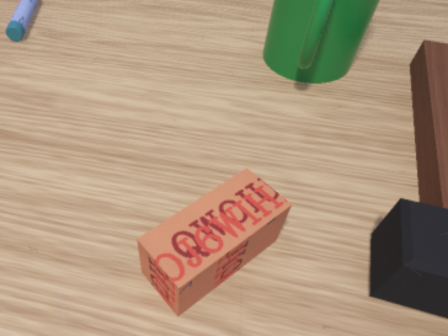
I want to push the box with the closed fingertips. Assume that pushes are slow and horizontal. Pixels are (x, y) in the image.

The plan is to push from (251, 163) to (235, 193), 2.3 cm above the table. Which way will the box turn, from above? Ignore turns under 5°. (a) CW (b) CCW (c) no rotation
c
